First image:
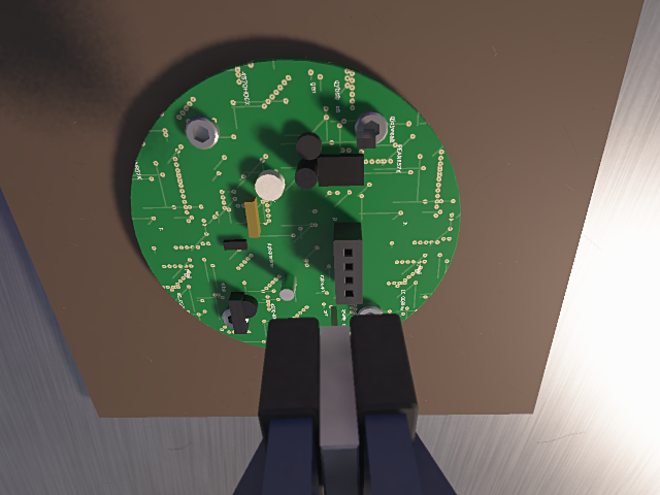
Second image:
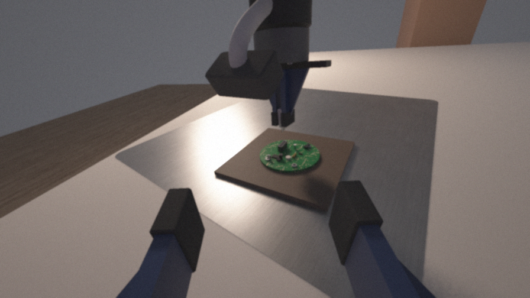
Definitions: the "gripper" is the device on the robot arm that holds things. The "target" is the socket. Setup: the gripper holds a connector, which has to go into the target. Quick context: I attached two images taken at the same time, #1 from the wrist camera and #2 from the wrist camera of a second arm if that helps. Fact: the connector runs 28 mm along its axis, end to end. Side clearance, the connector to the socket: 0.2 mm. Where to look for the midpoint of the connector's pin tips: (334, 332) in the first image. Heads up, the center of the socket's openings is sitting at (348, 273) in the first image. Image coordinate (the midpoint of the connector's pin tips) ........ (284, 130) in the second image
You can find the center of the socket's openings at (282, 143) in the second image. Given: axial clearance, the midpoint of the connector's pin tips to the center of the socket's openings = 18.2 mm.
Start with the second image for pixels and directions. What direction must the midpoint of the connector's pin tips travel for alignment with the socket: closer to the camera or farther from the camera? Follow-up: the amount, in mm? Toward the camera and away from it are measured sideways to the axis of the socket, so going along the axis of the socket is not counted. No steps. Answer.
Farther, 1 mm
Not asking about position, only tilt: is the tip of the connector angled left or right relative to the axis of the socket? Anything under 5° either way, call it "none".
none
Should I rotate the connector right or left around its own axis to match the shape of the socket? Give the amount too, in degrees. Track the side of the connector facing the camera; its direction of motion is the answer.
0°
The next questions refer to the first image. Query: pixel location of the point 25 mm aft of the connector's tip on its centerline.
(340, 461)
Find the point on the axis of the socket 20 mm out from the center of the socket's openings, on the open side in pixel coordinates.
(349, 338)
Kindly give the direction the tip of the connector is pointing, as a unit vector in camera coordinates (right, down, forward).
[-0.03, -0.50, 0.87]
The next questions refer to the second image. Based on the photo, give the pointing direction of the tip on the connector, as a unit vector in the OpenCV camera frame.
[0.11, 0.88, 0.47]
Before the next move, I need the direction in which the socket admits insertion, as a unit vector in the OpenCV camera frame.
[0.07, 0.87, 0.49]
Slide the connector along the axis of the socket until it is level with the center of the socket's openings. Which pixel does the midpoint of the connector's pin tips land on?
(284, 144)
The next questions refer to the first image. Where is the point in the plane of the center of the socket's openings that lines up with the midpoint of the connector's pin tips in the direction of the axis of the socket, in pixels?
(336, 273)
